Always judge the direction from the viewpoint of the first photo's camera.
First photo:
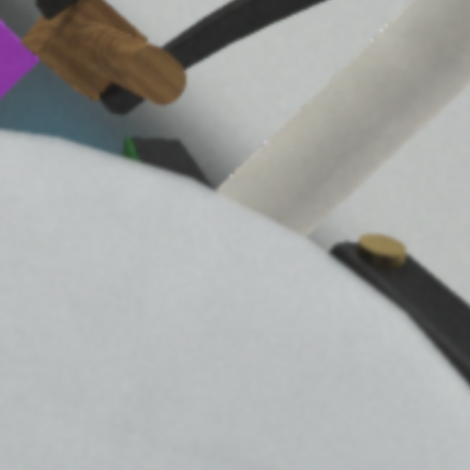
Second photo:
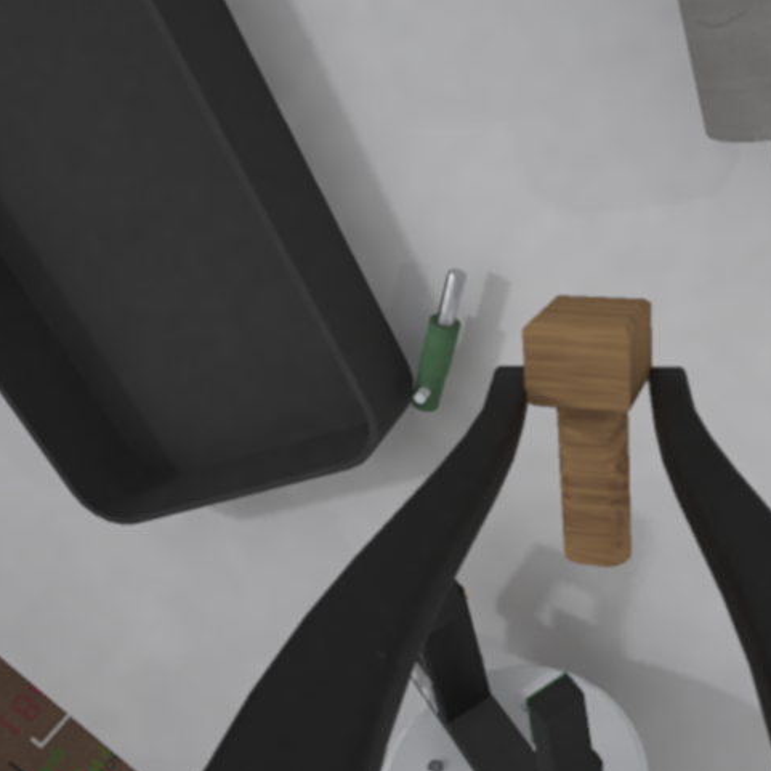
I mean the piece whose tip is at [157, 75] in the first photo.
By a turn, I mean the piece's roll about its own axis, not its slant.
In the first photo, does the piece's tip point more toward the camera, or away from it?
Toward

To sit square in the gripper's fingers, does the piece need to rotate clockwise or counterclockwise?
Clockwise

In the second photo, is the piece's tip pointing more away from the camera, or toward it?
Away
